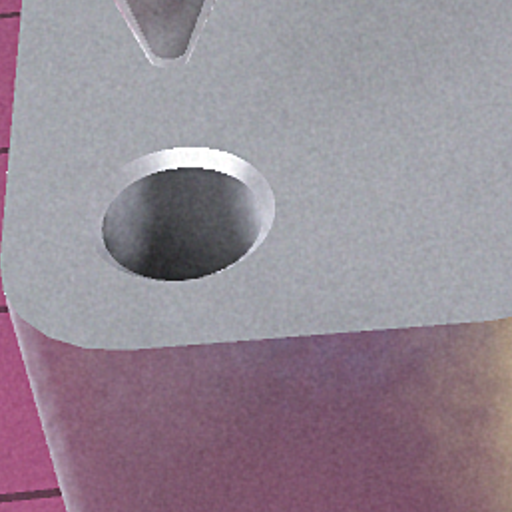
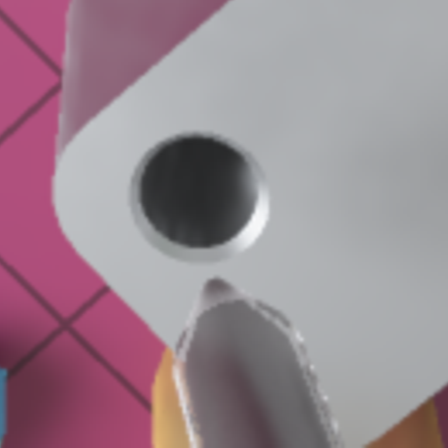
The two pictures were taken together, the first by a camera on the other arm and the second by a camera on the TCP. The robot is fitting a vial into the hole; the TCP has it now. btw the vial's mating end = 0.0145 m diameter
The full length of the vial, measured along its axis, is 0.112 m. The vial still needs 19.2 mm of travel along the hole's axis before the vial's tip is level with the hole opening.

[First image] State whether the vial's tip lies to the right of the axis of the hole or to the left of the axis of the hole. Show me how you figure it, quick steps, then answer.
Tip at (169, 56), hole at (180, 212)
Gap along the axis ≈ 19.2 mm
Pushed straight in, it lands at (193, 211)
Its miss has a component of 12.9 px to the right
Scale that way ≈ 10.31 px/mm
Offset = 12.9 / 10.31 = 1.3 mm
Final answer: Right
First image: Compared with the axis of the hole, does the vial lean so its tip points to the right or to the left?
Left
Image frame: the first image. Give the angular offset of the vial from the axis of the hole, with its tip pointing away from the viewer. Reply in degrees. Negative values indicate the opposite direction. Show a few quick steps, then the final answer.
If it were straight, the vial would be seen about 51° from end-on
It's seen about 56° from end-on
Its tail end leans 56 - 51 = 5° away from the viewer, so its tip points toward the viewer
Final answer: -5
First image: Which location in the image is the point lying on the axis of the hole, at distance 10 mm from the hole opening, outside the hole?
(167, 135)
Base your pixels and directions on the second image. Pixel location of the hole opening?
(199, 198)
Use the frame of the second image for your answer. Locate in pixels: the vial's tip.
(215, 292)
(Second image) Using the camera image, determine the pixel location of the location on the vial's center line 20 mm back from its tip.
(253, 405)
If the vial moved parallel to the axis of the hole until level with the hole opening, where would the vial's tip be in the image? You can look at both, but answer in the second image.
(205, 205)
